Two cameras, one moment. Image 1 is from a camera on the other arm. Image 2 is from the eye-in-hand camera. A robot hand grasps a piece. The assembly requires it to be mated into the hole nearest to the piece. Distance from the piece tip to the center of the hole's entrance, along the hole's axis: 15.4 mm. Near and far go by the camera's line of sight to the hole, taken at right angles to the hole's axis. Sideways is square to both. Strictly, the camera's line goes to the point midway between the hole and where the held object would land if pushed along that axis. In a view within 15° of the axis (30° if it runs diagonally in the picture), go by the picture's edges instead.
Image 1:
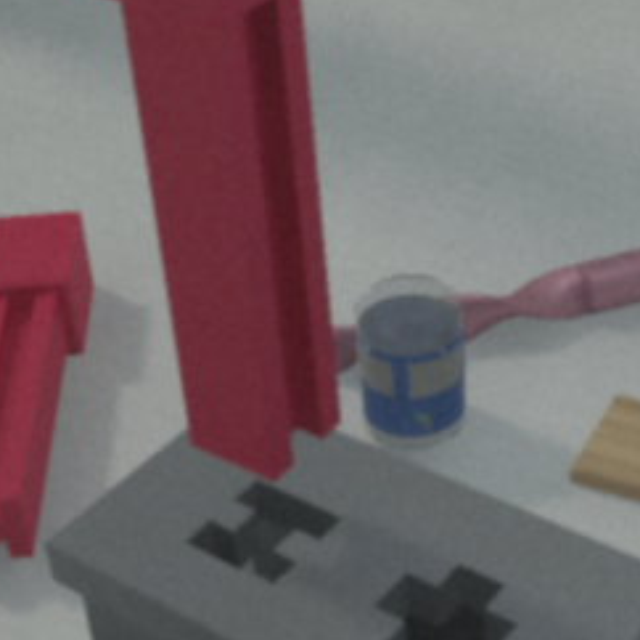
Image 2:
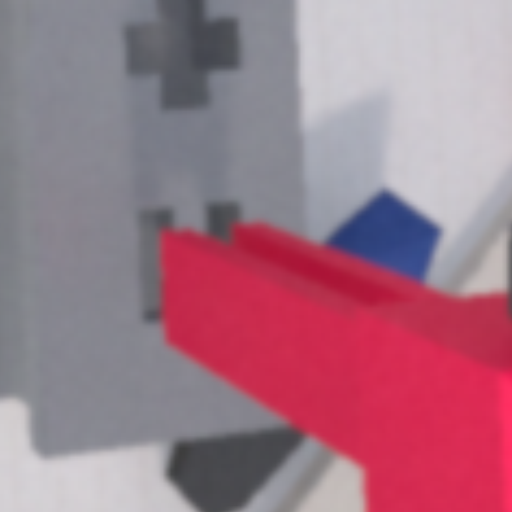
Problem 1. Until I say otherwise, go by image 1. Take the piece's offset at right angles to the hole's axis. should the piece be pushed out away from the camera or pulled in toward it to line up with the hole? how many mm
pulled in toward the camera, 2.0 mm

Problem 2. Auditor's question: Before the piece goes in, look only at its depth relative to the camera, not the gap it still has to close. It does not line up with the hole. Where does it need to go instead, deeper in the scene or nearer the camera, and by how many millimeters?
Nearer the camera, 2.0 mm
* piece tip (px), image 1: [267, 438]
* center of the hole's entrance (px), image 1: [264, 529]
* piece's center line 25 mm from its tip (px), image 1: [249, 294]
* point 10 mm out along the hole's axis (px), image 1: [258, 477]
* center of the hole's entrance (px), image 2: [192, 261]
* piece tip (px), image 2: [211, 280]
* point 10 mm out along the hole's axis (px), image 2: [215, 272]
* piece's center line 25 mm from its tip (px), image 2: [279, 314]
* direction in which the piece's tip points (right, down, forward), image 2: [-0.32, 0.06, 0.95]
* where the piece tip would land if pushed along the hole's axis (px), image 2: [175, 262]
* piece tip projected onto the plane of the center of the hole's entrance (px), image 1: [276, 518]

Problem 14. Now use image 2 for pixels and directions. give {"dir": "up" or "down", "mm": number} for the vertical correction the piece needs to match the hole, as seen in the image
{"dir": "up", "mm": 1.3}
